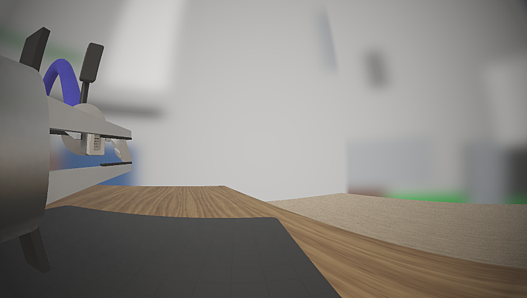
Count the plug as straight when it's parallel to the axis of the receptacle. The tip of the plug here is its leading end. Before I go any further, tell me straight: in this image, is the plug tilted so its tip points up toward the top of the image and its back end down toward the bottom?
Yes

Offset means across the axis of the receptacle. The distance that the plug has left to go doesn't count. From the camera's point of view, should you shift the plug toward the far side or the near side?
The near side

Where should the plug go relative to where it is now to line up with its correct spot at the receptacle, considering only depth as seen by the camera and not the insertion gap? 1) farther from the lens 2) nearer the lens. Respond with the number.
2

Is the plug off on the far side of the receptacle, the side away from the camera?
Yes

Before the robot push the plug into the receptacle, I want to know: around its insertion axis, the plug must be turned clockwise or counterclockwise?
Clockwise

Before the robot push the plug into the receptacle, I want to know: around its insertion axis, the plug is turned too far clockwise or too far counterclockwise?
Too far counterclockwise

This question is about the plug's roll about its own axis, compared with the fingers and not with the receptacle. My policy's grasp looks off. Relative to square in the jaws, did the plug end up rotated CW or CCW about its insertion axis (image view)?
CCW

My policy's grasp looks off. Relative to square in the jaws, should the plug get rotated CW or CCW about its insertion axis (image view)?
CW

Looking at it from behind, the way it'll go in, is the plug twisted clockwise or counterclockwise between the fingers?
counterclockwise
